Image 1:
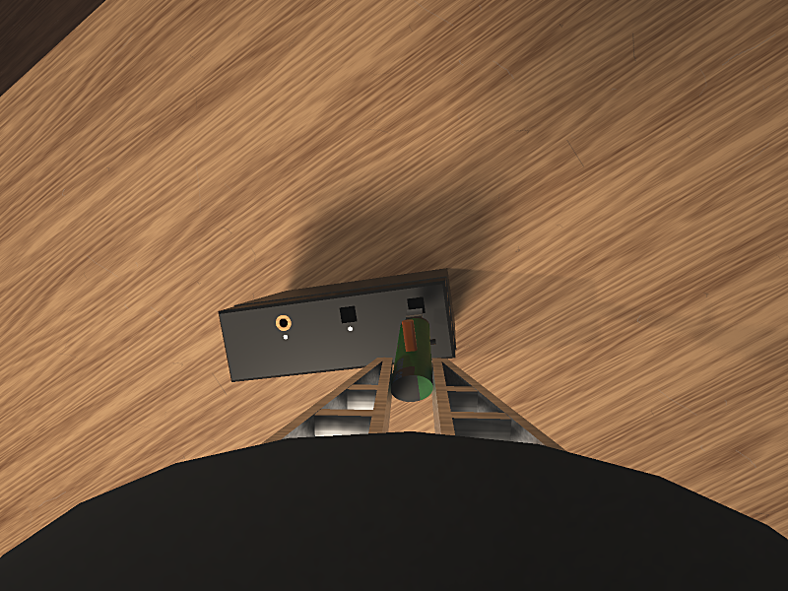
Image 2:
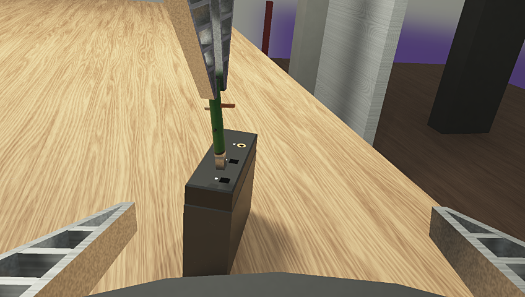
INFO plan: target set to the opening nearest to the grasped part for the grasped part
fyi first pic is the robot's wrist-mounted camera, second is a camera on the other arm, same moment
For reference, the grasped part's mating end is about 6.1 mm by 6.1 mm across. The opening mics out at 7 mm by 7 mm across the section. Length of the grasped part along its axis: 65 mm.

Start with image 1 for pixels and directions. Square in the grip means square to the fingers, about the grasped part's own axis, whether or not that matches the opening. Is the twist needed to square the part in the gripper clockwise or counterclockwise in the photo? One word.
clockwise
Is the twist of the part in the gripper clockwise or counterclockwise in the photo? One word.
counterclockwise
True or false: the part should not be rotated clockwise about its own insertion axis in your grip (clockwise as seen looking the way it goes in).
False
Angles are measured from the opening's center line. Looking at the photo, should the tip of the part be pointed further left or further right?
It should be pointed further right.
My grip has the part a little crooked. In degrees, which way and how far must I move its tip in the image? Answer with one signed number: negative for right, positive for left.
-4°
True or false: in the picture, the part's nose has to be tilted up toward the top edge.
False
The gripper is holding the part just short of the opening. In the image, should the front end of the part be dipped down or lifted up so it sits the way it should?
down
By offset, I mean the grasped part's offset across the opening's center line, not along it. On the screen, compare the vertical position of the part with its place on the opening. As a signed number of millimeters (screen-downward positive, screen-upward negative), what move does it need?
-2.8 mm
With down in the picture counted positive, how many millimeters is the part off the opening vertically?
2.8 mm
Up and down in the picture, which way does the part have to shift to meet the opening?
Up
